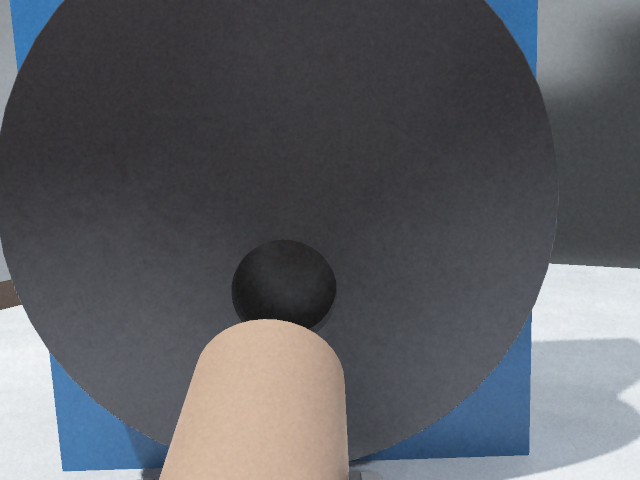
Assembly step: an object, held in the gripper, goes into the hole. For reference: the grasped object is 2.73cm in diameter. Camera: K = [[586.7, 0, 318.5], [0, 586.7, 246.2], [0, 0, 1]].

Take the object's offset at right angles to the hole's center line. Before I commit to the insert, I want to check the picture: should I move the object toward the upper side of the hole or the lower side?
Move it toward the upper side in the picture.

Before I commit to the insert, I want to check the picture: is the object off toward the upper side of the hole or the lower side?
It's off toward the lower side in the picture.

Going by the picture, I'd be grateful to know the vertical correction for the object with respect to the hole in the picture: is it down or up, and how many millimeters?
Up, 5.0 mm

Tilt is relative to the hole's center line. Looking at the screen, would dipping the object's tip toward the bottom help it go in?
Yes

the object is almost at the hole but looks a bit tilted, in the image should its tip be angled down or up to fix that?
its tip should be angled down.
